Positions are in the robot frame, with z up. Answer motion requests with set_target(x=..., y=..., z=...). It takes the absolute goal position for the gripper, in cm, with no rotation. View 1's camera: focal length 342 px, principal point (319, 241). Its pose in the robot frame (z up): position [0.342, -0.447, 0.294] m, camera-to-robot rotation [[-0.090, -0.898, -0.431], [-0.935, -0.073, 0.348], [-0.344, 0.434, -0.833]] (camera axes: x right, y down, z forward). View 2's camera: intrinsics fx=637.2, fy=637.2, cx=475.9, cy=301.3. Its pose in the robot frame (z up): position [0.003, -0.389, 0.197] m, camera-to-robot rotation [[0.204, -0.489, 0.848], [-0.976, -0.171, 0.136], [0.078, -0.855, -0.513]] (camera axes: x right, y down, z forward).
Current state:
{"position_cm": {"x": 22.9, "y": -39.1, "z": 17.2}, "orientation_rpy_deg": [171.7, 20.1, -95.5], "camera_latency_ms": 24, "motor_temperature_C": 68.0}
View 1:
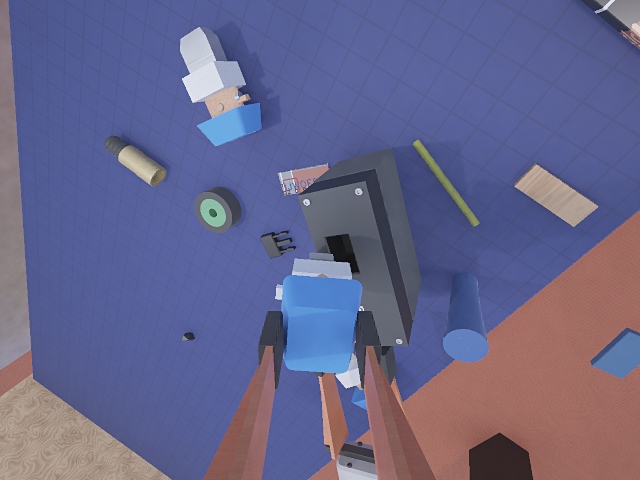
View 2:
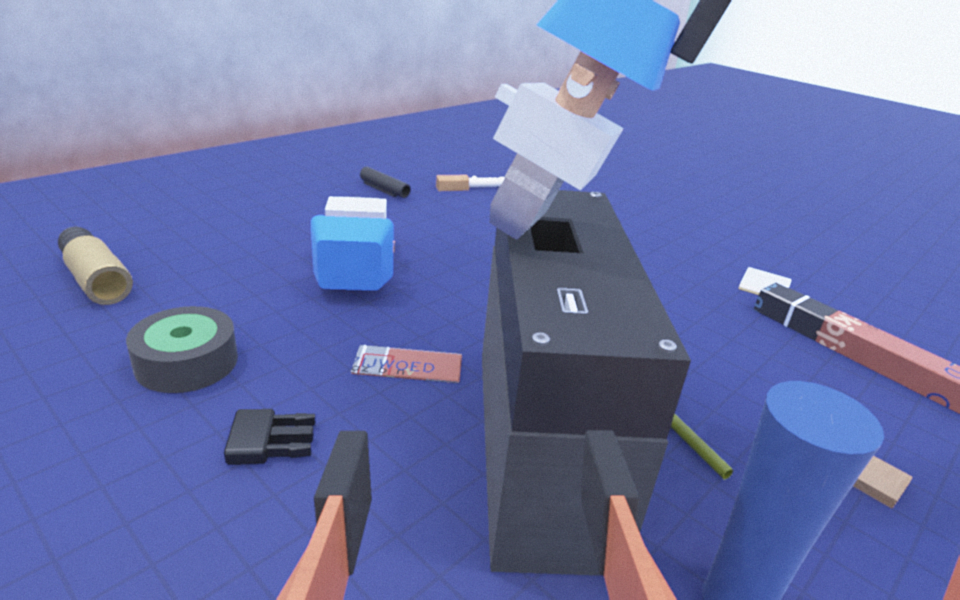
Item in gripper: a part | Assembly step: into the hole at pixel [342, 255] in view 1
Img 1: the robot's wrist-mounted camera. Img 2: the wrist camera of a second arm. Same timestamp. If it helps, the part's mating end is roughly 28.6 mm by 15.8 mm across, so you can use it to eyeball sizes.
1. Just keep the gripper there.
set_target(x=22.9, y=-39.1, z=17.2)
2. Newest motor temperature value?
68.0 C
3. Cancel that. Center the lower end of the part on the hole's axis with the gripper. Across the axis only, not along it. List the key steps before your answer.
Now at {"x": 22.9, "y": -39.1, "z": 17.2}
Move by {"x": 0.9, "y": -1.6, "z": 0.0}
x: 22.9 + 0.9 = 23.8
y: -39.1 - 1.6 = -40.7
z: 17.2 + 0.0 = 17.2
Answer: set_target(x=23.8, y=-40.7, z=17.2)
